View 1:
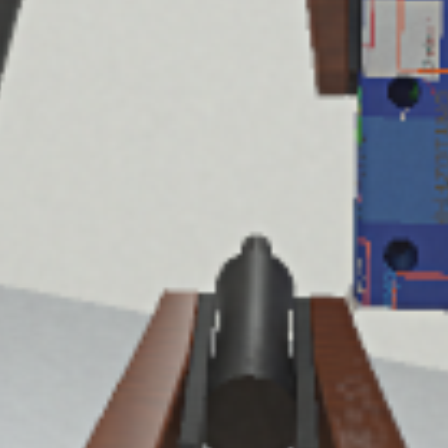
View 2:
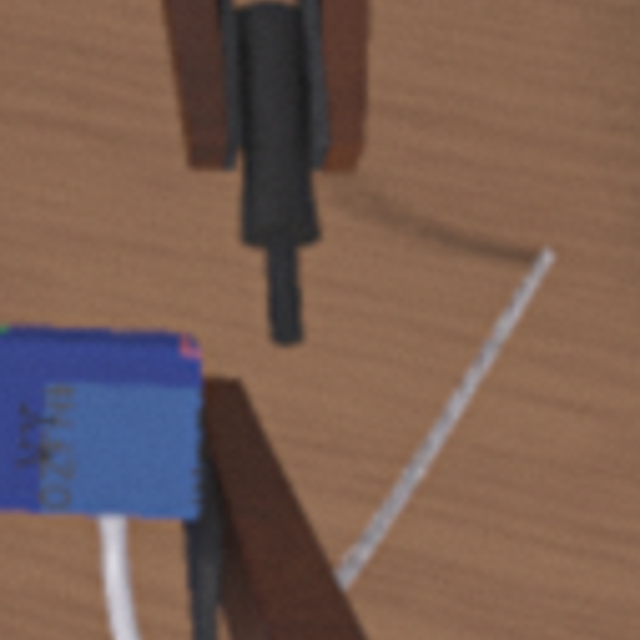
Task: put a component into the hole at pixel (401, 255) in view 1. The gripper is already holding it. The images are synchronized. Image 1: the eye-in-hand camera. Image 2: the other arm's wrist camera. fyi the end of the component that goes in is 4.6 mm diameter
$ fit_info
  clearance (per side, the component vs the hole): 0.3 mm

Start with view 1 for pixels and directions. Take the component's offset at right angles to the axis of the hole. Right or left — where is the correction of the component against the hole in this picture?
Right
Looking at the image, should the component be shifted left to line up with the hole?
No
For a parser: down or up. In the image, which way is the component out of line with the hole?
up
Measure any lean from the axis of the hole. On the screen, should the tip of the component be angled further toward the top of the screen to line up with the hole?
No
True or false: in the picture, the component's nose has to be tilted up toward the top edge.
False
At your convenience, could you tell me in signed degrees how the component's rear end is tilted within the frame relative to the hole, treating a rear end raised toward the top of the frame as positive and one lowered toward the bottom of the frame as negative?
-13.9°
